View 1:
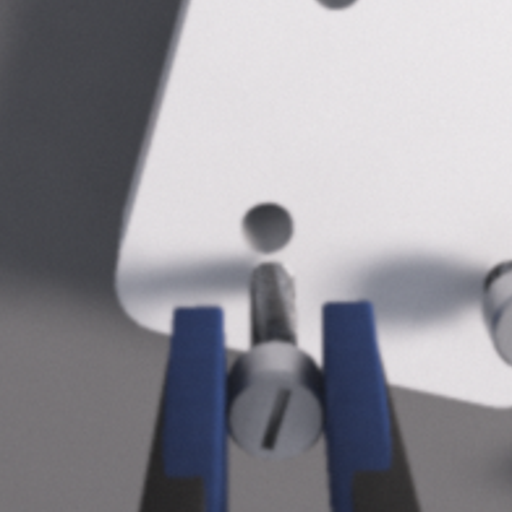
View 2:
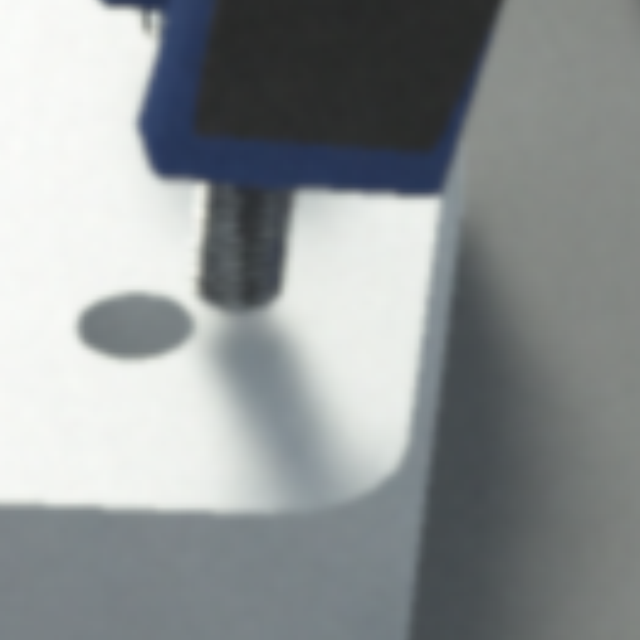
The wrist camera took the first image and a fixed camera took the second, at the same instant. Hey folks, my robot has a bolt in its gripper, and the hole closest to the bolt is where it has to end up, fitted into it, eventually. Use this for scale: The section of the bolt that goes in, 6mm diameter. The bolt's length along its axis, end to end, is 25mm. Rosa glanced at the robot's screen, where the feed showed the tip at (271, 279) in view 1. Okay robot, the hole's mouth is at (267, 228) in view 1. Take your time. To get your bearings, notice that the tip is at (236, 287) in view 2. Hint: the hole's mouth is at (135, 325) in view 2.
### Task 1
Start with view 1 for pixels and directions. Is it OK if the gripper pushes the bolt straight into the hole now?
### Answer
Not yet. Swing the bolt's tail end 3.9° right and 4.6° closer to the camera, pivoting on its tip. Move the bolt 6.3 mm closer to the camera. Then slide it straight in.
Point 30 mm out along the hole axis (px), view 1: (287, 364)
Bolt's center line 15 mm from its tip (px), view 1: (274, 357)
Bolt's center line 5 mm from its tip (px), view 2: (244, 222)
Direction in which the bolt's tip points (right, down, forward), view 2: [-0.14, 0.85, 0.52]
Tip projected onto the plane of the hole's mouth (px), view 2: (236, 310)
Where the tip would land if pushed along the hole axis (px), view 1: (270, 273)
